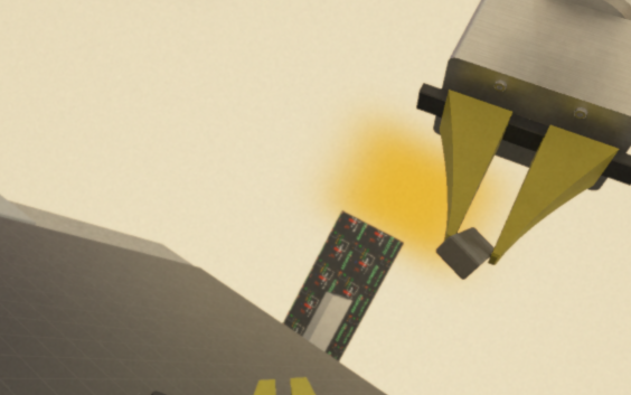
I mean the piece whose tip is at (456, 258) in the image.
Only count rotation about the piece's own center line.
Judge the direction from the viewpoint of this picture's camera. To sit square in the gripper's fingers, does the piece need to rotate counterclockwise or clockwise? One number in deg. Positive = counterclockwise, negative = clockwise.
23

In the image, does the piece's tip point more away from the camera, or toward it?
Toward

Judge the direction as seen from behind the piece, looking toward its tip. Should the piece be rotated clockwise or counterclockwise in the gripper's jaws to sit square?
Clockwise
